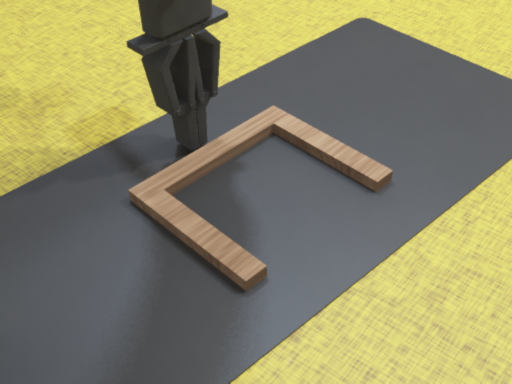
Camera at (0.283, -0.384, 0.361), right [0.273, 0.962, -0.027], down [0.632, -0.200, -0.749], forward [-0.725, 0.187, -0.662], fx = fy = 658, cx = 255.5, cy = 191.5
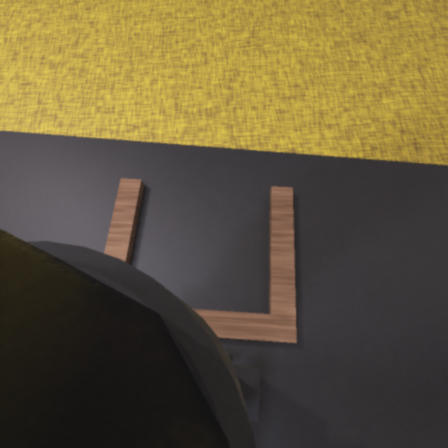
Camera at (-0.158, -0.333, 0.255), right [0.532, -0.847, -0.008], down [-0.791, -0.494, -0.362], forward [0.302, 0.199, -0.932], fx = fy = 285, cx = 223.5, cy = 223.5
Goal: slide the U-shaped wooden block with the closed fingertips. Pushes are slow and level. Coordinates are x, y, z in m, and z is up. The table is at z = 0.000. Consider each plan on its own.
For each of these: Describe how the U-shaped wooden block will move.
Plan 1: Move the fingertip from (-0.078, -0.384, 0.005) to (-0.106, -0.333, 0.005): It slides along with almost no turn.
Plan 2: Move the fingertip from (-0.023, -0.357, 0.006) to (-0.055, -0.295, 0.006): It slides, and turns counterclockwise by about 15° (seen from above).
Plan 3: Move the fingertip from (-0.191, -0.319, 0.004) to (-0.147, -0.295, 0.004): It slides along with almost no turn.
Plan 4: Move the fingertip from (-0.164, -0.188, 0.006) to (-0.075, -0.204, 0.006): It slides, and turns clockwise by about 25° (seen from above).
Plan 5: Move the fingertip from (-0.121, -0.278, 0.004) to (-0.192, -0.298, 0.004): It slides along with almost no turn.
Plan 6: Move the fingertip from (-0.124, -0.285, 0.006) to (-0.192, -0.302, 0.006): It slides along with almost no turn.
